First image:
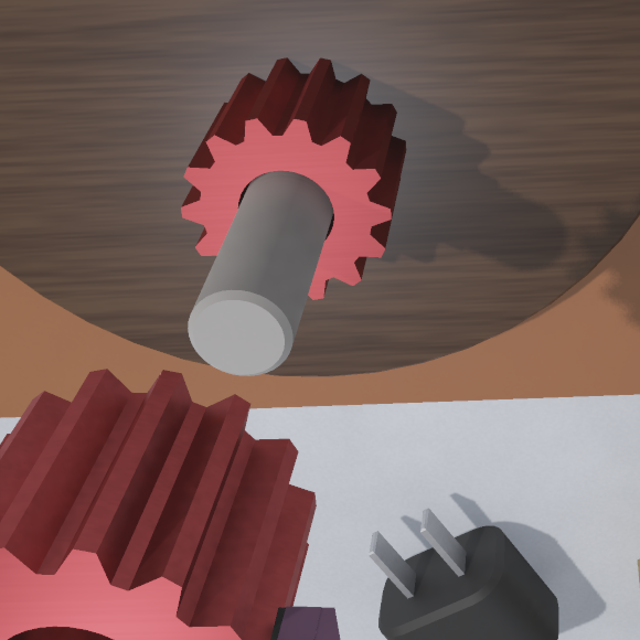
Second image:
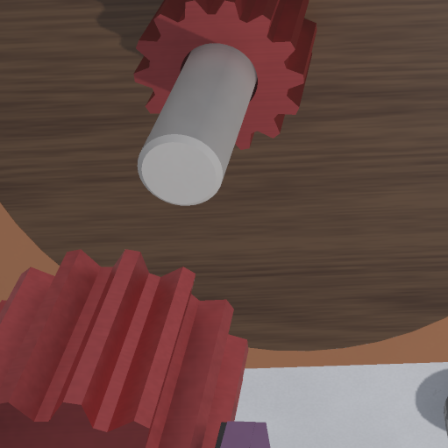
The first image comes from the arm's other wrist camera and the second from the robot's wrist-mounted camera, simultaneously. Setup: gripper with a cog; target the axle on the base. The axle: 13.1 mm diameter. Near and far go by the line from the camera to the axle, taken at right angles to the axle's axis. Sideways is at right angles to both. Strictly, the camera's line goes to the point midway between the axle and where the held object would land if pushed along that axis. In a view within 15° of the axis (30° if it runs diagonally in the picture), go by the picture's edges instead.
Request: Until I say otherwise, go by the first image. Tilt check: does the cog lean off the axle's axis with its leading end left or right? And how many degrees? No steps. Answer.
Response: 1 deg right
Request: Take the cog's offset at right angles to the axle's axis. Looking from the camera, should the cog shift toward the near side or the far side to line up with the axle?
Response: Far side
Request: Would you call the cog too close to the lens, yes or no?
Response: Yes
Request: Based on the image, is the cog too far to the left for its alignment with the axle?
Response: Yes
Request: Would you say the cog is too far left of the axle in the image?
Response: Yes
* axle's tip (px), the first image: (239, 337)
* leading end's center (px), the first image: (159, 496)
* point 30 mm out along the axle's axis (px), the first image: (175, 505)
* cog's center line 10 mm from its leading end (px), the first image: (127, 570)
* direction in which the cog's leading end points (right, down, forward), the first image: [0.02, -0.49, 0.87]
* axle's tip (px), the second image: (178, 173)
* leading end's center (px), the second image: (124, 345)
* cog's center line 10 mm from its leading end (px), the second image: (101, 406)
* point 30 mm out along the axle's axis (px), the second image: (124, 303)
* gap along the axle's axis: 33.1 mm
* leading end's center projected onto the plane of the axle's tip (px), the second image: (183, 196)
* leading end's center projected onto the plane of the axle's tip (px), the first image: (233, 310)
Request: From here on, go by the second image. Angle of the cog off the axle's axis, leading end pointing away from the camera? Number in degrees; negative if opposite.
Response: -1
